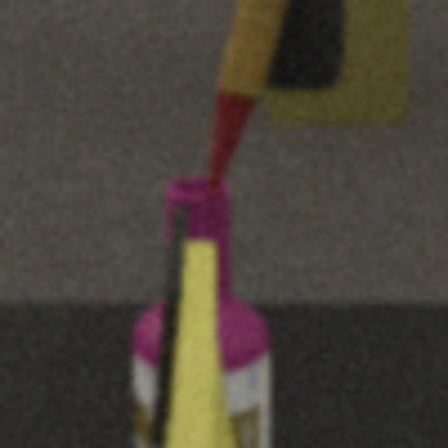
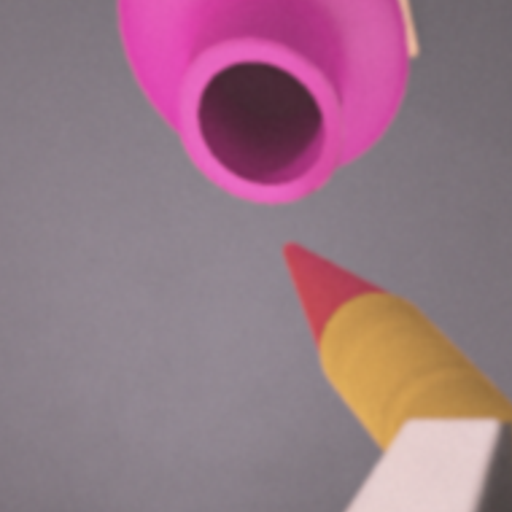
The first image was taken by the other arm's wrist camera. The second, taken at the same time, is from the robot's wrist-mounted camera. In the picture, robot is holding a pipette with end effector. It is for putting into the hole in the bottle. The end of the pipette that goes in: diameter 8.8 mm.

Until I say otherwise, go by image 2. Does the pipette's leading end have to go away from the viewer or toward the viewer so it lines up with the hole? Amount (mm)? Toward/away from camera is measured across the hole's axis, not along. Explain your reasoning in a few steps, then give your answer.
Image 2: tip at [291, 251], hole at [262, 125]
Image 1: tip at [209, 199], hole at [197, 185]
Let g be the gap along the axis, d the offset away from image 2's camera, and s the offset to the right in image 2
s ≈ 3.0 mm
In image 2 it looks 10.6 mm out along the axis: 0.26 g + 0.96 d - 0.05 s = 10.6
In image 1 it looks -3.0 mm out along the axis: 0.95 g - 0.3 d - 0.01 s = -3.0
Solving: g = 0.4 mm, d = 11.1 mm
Final answer: 11.1 mm toward
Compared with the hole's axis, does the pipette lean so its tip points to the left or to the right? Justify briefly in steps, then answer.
Tip at [291, 251]
30 mm back along its center line: [401, 375]
If it were straight, that would be at [290, 390]
The difference has a component of 110.7 px to the right
At about 13.63 px/mm, that's 110.7 / 13.63 = 8.1 mm
Its back end leans asin(8.1 / 30) = 16° that way, so its tip points to the left
Final answer: Left
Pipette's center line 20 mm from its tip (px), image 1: [233, 109]
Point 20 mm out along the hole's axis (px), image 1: [195, 97]
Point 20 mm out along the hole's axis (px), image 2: [256, 196]
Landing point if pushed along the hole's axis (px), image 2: [292, 249]
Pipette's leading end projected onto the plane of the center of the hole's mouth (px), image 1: [209, 201]
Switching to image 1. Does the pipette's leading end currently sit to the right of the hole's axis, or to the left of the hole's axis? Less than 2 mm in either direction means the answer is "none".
Right
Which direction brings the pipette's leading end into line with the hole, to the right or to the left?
Left
